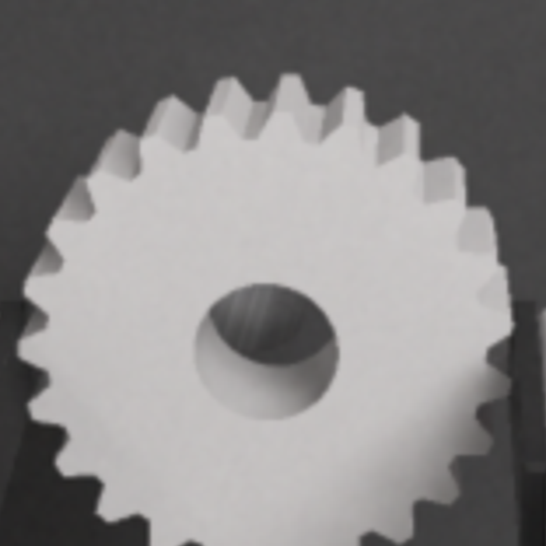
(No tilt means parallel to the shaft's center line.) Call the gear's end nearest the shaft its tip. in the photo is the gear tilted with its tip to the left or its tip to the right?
right

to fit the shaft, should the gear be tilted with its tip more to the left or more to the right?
left

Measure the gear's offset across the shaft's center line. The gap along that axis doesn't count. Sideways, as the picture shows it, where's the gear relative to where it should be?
Too far right

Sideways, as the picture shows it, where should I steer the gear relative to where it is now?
Further left

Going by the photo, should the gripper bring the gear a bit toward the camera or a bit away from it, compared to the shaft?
A bit away from the camera, 1 mm.

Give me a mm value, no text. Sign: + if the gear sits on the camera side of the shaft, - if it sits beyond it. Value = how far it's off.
1

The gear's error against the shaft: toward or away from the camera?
Toward

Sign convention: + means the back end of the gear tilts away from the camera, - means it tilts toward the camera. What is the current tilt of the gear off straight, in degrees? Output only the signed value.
-4

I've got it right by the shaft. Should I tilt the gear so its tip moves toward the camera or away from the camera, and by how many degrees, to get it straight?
Tip toward the camera, 4°

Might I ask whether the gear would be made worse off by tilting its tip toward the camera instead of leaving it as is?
No
